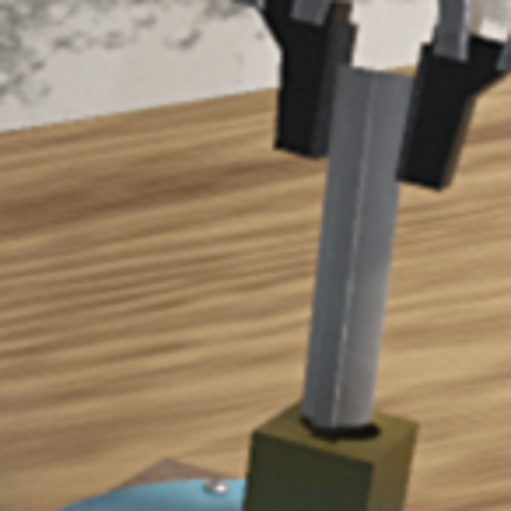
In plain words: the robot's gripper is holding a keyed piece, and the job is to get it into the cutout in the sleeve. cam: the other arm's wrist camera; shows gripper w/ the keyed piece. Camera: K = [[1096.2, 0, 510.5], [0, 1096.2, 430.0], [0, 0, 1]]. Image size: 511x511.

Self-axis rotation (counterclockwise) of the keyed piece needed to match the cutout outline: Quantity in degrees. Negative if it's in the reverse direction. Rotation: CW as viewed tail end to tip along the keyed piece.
-4

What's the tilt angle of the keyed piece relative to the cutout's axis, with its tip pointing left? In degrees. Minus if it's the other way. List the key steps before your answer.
Tip at [336, 414]
50 mm back along its center line: [359, 216]
If it were straight, that would be at [367, 218]
The difference has a component of 8.4 px left
At about 4.22 px/mm, that's 8.4 / 4.22 = 2.0 mm
Its tail end leans asin(2.0 / 50) = 2° that way, so its tip points right
Answer: -2

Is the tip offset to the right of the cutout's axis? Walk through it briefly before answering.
Tip at [336, 414], cutout at [340, 425]
Gap along the axis ≈ 0.6 mm
Pushed straight in, it lands at [335, 416]
Its miss has a component of 6.0 px left
Scale that way ≈ 4.03 px/mm
Offset = 6.0 / 4.03 = 1.5 mm
Answer: no

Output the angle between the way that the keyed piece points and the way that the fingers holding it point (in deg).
5

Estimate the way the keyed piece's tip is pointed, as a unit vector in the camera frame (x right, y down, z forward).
[-0.16, 0.95, 0.28]

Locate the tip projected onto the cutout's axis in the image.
[340, 423]
